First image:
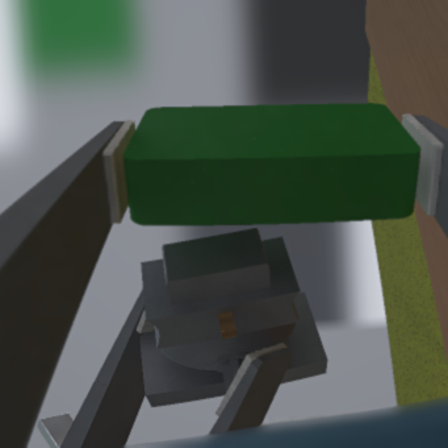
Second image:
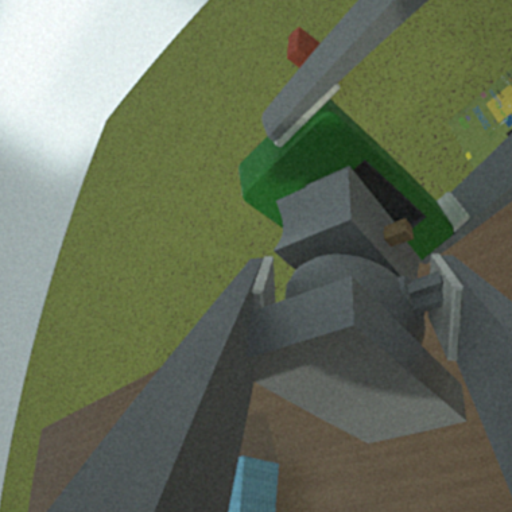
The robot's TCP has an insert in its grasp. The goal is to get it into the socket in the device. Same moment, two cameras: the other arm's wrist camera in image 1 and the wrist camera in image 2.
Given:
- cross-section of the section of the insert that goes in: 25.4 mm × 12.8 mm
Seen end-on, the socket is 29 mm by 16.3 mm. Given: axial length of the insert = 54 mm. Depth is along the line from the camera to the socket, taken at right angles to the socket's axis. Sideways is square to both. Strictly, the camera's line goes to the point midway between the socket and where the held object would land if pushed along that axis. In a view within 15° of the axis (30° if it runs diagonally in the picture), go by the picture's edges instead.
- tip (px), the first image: (213, 254)
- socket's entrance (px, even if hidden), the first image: (282, 198)
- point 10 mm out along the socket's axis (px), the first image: (281, 234)
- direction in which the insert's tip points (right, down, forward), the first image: [-0.06, -0.81, -0.59]
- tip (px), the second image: (352, 203)
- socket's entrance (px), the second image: (375, 209)
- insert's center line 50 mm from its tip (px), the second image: (362, 382)
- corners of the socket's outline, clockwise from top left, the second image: (322, 200), (364, 163), (423, 217), (384, 249)
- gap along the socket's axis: 14.8 mm
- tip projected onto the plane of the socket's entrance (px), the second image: (339, 175)
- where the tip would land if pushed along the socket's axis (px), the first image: (210, 201)

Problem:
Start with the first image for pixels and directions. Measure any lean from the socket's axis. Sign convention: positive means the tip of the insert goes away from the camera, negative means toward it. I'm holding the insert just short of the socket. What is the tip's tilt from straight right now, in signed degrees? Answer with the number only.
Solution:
-17

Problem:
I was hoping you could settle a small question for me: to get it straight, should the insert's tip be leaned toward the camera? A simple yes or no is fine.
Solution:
No

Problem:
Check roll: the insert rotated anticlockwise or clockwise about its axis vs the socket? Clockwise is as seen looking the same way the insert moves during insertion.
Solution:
clockwise

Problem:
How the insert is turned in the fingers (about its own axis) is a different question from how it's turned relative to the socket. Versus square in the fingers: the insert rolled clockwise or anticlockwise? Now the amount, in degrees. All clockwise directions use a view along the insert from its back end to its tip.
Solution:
anticlockwise, 31°

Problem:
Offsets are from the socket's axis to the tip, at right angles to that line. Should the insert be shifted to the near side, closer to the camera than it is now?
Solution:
No

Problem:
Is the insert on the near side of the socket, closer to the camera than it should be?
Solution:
Yes

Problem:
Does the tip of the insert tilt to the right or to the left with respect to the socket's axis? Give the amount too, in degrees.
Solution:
left, 3°

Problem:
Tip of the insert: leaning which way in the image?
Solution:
Left
